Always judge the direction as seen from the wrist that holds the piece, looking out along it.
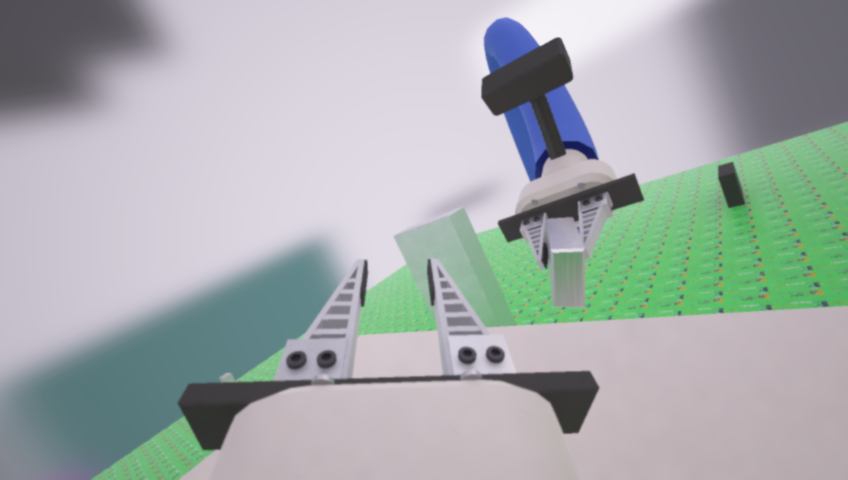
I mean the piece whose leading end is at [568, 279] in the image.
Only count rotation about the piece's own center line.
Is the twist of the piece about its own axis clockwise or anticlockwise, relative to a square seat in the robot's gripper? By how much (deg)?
19 degrees anticlockwise

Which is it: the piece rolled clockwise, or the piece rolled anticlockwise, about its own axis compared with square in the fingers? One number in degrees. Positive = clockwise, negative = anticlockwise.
-19
